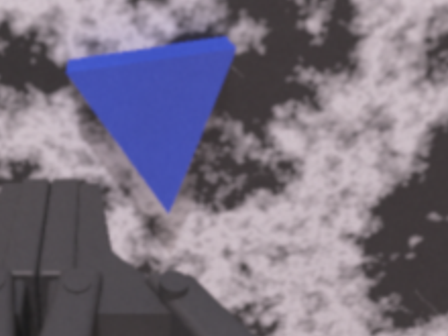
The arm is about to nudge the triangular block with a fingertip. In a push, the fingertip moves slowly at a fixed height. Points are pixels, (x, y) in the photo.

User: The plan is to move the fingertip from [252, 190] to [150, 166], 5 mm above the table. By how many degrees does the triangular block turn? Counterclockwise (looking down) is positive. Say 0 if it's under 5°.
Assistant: -31
